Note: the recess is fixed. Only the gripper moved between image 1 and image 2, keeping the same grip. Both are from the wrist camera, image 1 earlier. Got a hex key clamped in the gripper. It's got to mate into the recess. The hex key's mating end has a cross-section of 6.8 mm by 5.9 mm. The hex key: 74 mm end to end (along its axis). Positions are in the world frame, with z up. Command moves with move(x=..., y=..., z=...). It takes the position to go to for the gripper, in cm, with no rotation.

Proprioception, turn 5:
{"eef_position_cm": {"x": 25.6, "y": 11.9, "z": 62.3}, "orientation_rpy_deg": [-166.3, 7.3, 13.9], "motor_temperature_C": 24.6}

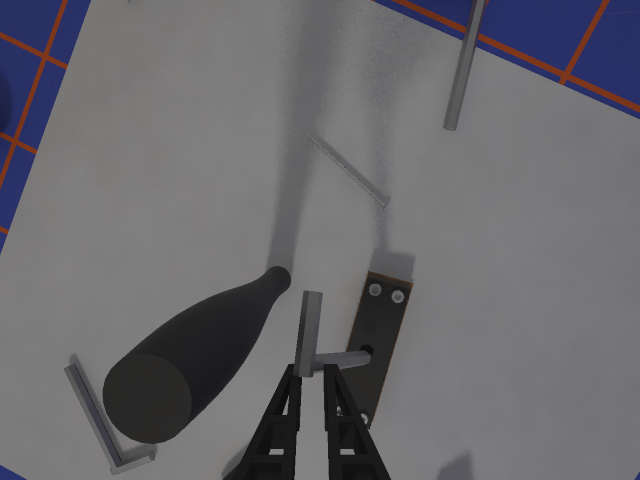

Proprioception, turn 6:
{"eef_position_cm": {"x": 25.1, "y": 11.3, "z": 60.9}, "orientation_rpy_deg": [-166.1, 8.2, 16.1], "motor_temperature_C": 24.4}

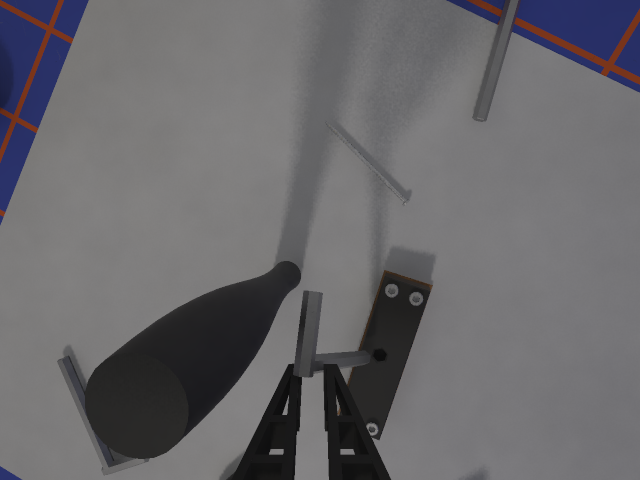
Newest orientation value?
[-166.1, 8.2, 16.1]

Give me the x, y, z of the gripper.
{"x": 25.1, "y": 11.3, "z": 60.9}
